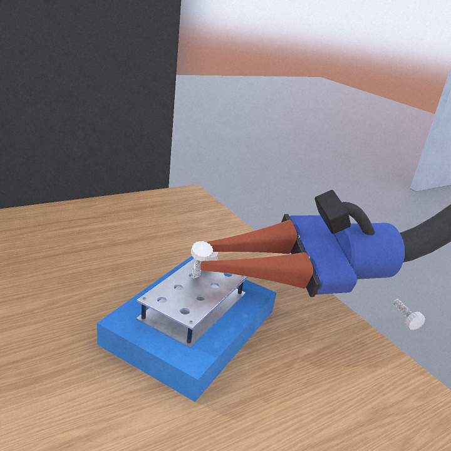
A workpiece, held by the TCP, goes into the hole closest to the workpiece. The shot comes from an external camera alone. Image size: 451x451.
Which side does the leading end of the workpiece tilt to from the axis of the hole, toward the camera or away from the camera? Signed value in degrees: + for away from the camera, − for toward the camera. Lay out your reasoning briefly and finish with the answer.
Leading end at (196, 274)
30 mm back along its center line: (200, 257)
If it were straight, that would be at (198, 252)
The difference has a component of 3.6 px toward the camera
At about 0.46 px/mm, that's 3.6 / 0.46 = 7.8 mm
Its top leans asin(7.8 / 30) = 15° that way, so its leading end points away from the camera
Final answer: +15

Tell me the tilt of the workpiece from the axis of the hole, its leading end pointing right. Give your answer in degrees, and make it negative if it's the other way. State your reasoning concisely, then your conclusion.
Leading end at (196, 274)
30 mm back along its center line: (200, 257)
If it were straight, that would be at (198, 252)
The difference has a component of 2.5 px right
At about 0.88 px/mm, that's 2.5 / 0.88 = 2.8 mm
Its top leans asin(2.8 / 30) = 5° that way, so its leading end points left
Final answer: -5

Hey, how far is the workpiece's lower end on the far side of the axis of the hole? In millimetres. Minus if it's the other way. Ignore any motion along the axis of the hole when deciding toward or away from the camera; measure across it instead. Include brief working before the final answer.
Leading end at (196, 274), hole at (193, 275)
Gap along the axis ≈ 1.9 mm
Pushed straight in, it lands at (195, 275)
Its miss has a component of 0.4 px away from the camera
Scale that way ≈ 0.48 px/mm
Offset = 0.4 / 0.48 = 0.8 mm
Final answer: +0.8

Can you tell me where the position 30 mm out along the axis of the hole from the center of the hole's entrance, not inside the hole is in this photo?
(195, 254)
